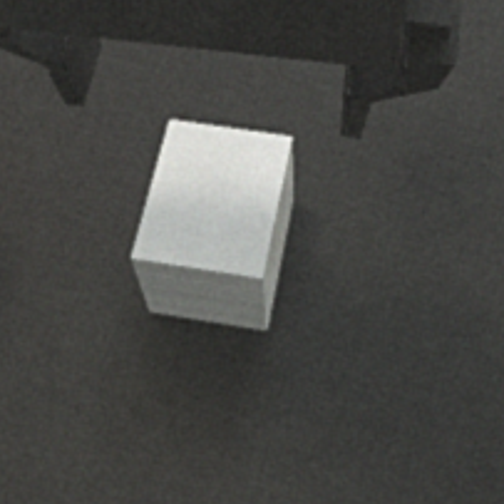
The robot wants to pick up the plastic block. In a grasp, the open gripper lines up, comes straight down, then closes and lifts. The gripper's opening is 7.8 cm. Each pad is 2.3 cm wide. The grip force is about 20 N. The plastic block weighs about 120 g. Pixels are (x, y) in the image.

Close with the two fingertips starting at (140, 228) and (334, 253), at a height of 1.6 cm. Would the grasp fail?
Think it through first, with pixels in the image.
Way in: clear.
The fingers overlap it by 3.2 cm from their tips.
Width at the pads: 4.7 cm
Once gripped, the pads press on it head-on.
Weight: about 120 g
Center of mass: (219, 226), 0.1 cm horizontally from the middle of where it's gripped
The pads can hold that.
Answer: No.
